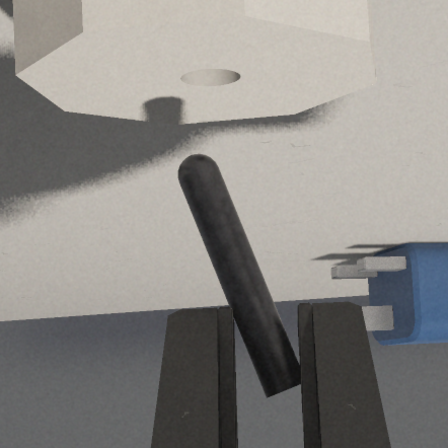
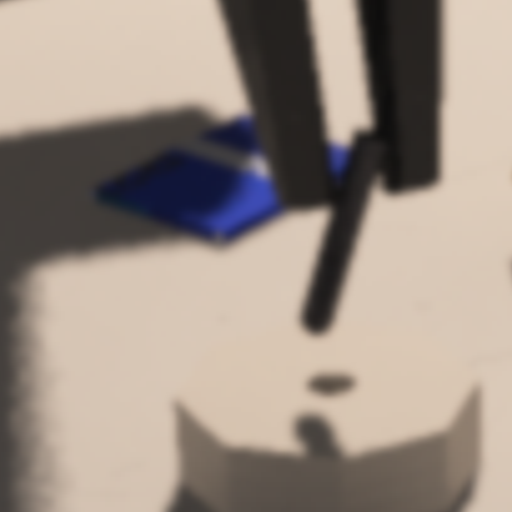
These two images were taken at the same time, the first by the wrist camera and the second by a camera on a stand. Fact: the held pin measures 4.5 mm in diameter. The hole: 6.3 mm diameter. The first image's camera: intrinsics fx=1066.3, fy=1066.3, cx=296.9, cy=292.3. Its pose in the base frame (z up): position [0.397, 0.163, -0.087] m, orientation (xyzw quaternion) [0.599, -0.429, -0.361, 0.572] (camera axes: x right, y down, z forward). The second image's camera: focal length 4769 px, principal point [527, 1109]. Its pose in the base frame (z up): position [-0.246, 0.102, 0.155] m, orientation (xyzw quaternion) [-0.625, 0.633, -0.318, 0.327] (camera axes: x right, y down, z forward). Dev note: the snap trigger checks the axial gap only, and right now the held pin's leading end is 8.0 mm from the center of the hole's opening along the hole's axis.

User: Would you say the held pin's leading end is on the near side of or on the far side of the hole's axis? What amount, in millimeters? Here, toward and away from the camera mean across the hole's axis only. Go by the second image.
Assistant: near side, 1.9 mm
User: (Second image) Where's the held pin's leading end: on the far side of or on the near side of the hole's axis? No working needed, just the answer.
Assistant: near side
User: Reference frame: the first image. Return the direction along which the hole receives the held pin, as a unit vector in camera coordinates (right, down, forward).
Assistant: [-0.06, -0.99, 0.08]
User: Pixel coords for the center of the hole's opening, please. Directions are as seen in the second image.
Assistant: [331, 384]
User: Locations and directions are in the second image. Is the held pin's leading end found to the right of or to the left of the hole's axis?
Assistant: left
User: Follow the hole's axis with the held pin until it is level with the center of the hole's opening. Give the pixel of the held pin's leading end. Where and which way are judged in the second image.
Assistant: [315, 391]
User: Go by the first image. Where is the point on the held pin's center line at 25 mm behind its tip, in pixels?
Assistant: [280, 376]
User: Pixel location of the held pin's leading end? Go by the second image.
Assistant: [312, 334]
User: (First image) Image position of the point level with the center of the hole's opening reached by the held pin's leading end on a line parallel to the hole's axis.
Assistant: [187, 82]
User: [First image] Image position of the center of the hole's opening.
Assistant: [210, 77]
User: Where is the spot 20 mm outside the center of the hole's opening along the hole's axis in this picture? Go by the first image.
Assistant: [220, 266]
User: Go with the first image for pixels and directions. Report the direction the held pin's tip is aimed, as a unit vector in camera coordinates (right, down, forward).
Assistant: [-0.38, -0.92, 0.07]
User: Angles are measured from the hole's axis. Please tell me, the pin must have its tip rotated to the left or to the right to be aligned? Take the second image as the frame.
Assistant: To the right.
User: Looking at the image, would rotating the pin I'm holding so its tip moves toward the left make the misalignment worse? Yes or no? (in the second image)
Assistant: Yes
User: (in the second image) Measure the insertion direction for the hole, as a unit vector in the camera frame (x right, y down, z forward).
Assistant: [0.02, 0.81, 0.58]
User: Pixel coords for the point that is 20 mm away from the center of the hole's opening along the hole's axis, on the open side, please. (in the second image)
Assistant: [324, 237]
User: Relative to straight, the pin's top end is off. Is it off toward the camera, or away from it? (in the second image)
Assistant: away
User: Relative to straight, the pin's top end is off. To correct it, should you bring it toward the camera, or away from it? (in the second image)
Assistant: toward
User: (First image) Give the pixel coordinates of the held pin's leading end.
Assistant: [191, 156]
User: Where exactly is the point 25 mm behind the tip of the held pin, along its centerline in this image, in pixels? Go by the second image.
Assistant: [367, 146]
